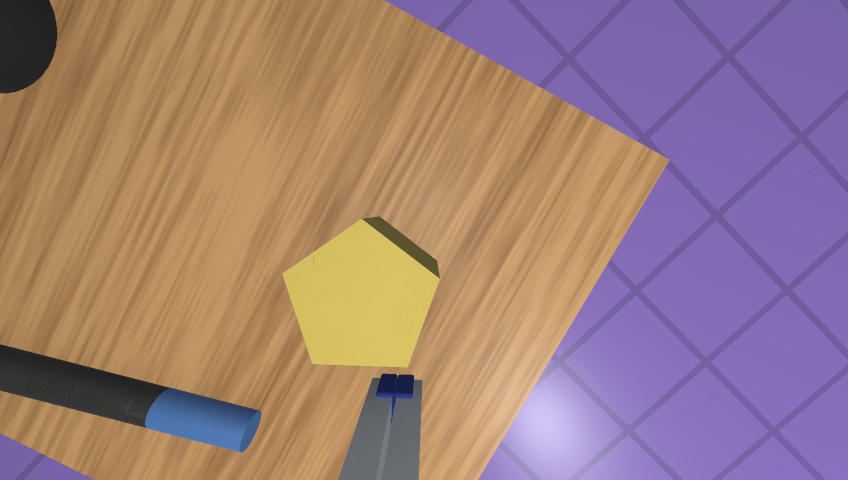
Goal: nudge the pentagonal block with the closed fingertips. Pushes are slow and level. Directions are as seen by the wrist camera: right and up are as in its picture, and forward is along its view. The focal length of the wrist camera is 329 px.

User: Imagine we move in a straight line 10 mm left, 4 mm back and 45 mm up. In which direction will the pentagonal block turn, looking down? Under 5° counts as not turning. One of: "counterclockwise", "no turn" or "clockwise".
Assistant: no turn

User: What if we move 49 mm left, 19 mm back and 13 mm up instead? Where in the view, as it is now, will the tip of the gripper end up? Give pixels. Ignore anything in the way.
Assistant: [248, 385]
